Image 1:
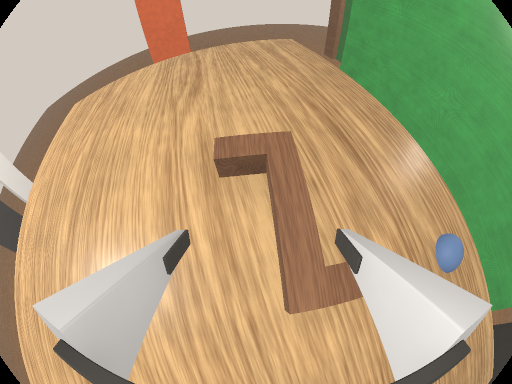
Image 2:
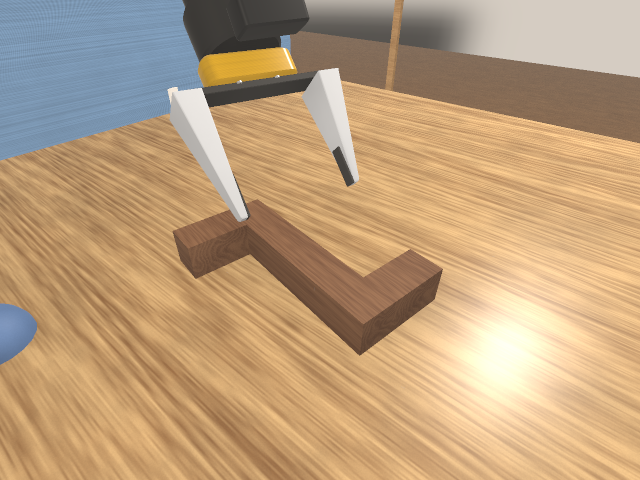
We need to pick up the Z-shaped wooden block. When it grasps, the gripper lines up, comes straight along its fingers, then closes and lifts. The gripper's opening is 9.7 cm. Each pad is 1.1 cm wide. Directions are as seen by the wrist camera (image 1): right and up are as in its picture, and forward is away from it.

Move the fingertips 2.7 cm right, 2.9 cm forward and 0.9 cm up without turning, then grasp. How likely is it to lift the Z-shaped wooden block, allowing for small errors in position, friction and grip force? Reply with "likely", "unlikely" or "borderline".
likely

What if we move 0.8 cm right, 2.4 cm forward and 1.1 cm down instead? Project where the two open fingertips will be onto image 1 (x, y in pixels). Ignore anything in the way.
(209, 243) and (331, 241)

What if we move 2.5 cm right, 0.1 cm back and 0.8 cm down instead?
(226, 250) and (366, 244)

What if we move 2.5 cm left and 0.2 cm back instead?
(156, 235) and (300, 238)

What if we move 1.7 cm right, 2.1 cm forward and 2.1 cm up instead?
(219, 203) and (344, 201)
